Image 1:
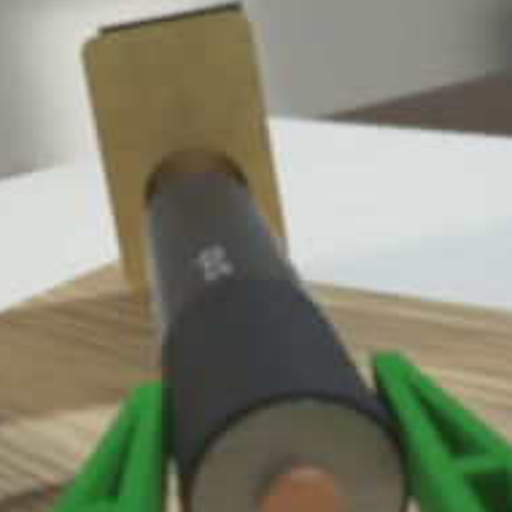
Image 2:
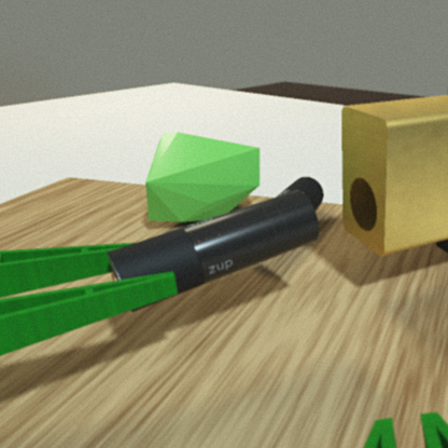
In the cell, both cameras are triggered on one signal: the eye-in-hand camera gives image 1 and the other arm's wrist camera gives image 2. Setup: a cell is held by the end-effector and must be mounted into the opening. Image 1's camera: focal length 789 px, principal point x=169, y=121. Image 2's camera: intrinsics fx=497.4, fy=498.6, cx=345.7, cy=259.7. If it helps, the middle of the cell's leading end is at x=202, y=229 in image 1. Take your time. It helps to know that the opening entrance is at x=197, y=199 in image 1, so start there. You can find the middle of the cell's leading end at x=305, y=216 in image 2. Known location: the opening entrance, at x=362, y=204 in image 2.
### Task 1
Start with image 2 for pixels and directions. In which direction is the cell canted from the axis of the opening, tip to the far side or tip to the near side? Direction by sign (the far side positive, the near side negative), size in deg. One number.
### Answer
3
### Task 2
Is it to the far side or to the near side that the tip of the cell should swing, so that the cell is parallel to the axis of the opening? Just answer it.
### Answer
Near side
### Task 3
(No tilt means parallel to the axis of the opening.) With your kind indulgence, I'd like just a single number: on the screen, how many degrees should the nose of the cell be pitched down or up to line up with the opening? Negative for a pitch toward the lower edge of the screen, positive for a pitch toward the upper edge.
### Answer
-7°
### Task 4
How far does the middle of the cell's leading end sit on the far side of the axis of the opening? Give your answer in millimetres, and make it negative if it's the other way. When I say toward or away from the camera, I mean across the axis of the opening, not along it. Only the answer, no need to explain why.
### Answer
-1.0
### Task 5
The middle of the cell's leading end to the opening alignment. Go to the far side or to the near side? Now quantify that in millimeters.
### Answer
1.0 mm to the far side
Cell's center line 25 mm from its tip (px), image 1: x=223, y=288
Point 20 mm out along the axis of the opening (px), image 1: x=197, y=223
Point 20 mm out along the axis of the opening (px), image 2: x=318, y=213
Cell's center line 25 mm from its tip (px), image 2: x=246, y=237
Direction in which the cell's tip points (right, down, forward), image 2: [0.83, -0.35, 0.44]
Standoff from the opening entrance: 26.0 mm
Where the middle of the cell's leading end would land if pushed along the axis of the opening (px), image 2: x=363, y=204
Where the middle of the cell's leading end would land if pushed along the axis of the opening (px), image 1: x=200, y=196
